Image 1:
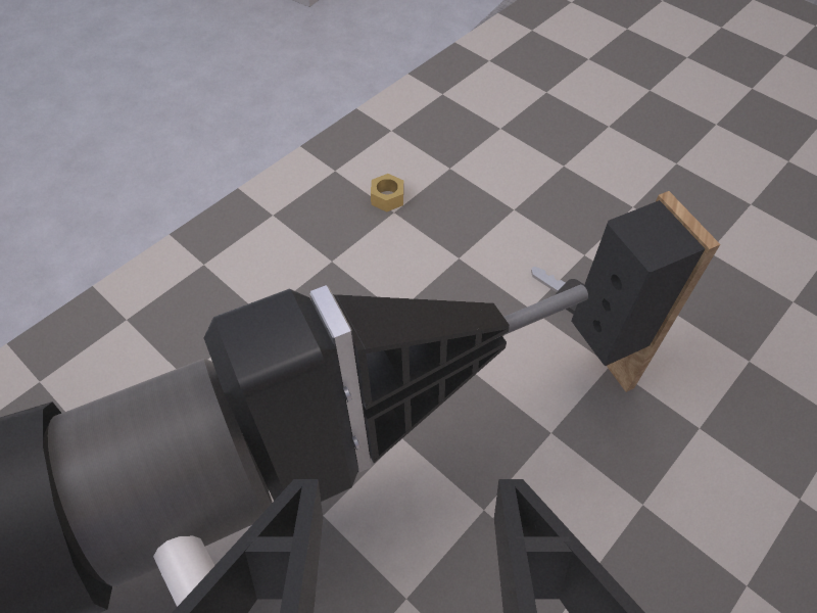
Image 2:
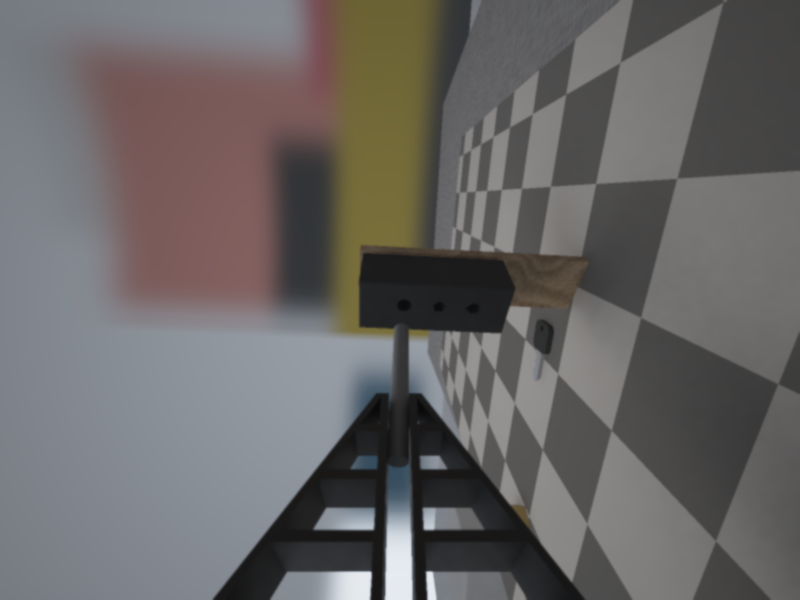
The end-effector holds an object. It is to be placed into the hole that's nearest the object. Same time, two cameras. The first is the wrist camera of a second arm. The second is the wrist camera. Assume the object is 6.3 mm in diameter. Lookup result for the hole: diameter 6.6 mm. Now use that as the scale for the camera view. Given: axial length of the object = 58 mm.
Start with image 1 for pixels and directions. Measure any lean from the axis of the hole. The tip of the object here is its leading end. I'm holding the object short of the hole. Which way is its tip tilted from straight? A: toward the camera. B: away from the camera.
B

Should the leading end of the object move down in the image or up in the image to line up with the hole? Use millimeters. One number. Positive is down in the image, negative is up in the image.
1

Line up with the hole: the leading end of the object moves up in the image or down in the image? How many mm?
Down, 1 mm
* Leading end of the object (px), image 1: [583, 292]
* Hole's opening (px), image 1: [616, 282]
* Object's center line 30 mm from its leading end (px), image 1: [516, 320]
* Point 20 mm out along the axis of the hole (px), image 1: [573, 300]
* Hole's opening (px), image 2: [404, 305]
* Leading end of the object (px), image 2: [401, 329]
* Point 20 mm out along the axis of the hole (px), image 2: [404, 336]
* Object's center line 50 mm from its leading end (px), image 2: [398, 437]
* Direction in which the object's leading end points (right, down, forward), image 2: [0.02, -0.60, 0.80]
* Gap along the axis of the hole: 15 mm
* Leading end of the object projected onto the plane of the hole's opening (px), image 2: [401, 307]
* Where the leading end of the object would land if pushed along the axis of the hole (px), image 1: [615, 278]

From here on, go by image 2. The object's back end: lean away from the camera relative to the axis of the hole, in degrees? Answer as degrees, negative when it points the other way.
-1
